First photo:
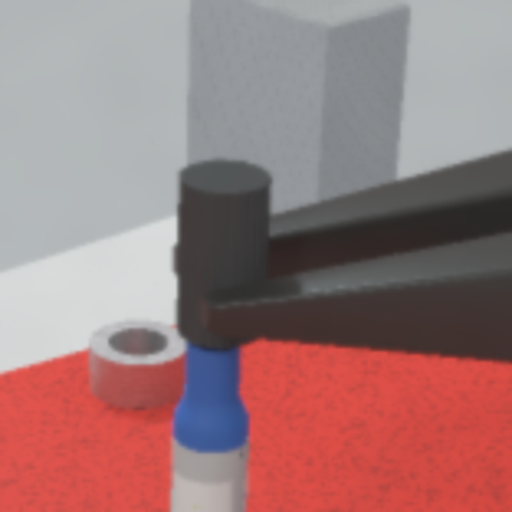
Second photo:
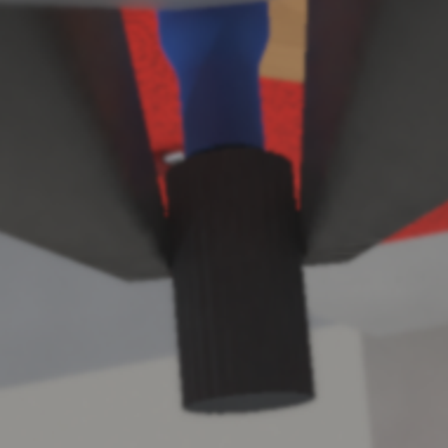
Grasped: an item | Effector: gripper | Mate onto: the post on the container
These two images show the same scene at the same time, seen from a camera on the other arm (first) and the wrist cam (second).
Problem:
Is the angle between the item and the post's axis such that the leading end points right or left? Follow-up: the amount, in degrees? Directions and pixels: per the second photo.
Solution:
0°
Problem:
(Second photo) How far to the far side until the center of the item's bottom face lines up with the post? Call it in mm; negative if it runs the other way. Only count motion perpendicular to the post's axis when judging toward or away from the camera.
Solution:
1.1
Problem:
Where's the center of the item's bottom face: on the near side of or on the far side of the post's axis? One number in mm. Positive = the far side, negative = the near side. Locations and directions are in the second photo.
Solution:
-1.1
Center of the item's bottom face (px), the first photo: [220, 329]
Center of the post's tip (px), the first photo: [213, 338]
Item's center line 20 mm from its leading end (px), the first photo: [223, 231]
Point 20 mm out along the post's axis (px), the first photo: [216, 241]
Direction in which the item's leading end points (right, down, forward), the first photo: [-0.03, 0.86, 0.52]
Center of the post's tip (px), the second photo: [225, 159]
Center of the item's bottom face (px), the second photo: [228, 171]
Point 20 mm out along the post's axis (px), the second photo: [238, 307]
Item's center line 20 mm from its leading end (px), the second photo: [241, 321]
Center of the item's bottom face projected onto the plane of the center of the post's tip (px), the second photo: [227, 155]
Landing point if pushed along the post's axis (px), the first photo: [220, 339]
